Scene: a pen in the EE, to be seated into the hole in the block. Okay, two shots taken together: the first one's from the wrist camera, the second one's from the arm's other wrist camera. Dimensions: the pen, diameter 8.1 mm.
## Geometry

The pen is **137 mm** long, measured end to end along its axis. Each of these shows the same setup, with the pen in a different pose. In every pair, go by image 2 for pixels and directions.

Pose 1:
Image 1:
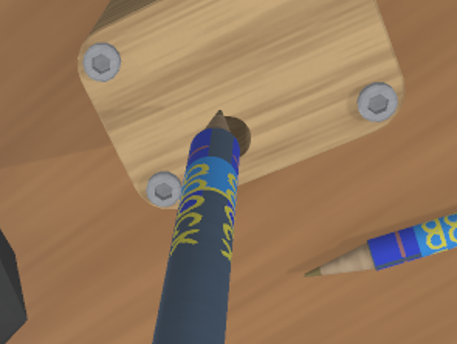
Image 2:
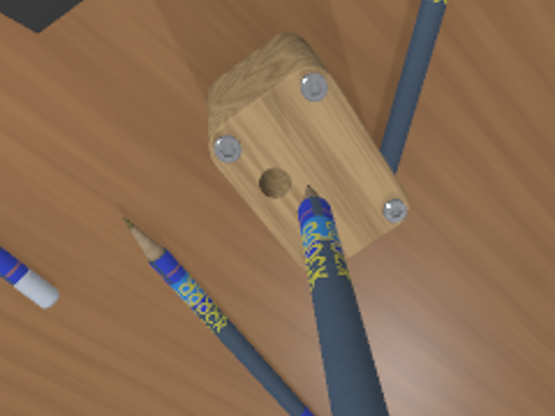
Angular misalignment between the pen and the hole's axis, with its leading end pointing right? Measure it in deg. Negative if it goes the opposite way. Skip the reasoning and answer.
+3
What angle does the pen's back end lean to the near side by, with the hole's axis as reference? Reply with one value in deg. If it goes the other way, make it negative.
+1
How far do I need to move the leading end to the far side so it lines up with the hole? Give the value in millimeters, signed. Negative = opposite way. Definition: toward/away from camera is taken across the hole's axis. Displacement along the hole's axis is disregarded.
+0.5

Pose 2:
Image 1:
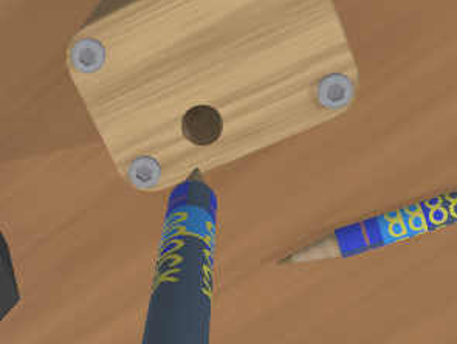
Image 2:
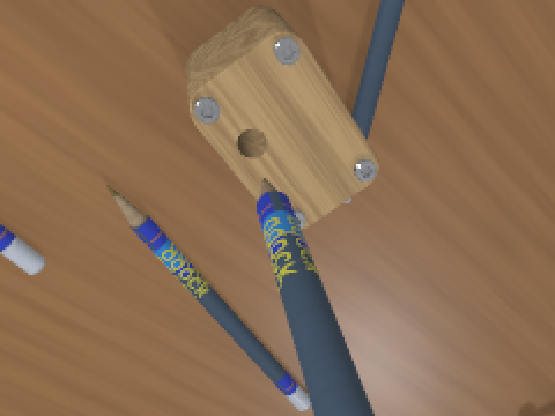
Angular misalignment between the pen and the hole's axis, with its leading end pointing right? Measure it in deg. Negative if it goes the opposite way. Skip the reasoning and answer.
0
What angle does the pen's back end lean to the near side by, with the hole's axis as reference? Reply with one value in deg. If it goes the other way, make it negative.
0
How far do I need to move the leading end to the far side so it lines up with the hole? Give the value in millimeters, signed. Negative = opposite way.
0.0

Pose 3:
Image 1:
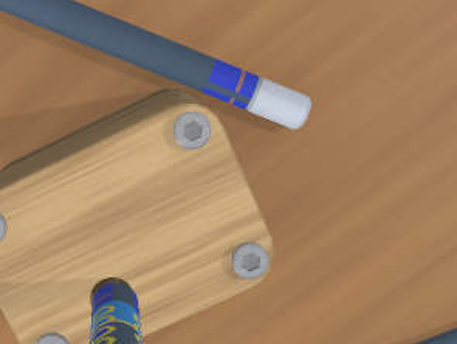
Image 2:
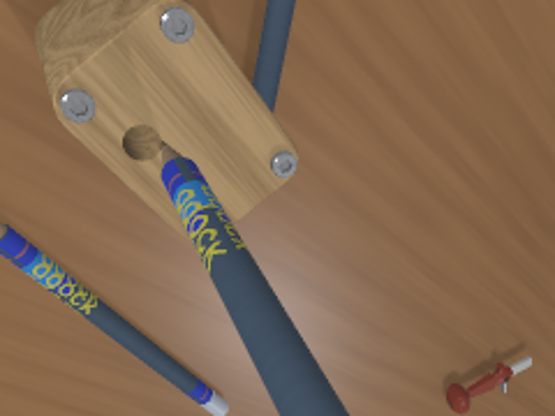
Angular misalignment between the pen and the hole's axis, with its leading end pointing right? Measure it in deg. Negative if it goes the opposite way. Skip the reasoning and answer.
0
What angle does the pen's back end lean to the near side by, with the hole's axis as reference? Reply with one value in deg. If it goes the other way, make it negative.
0
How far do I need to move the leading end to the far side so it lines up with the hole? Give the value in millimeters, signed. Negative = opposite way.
-1.2

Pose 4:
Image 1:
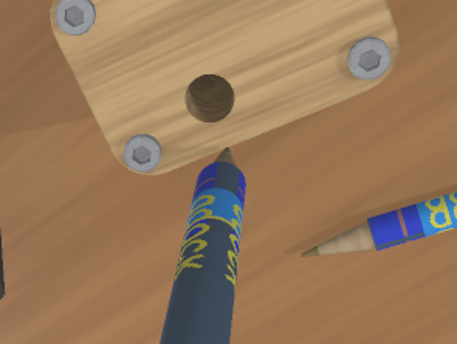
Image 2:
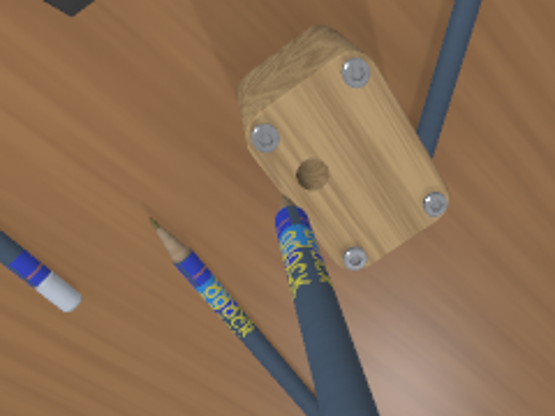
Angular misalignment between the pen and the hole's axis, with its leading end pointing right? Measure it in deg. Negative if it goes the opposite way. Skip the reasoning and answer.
0
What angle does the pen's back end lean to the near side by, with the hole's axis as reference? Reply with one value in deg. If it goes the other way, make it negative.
0
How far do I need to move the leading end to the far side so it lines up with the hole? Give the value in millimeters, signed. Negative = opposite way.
-2.0
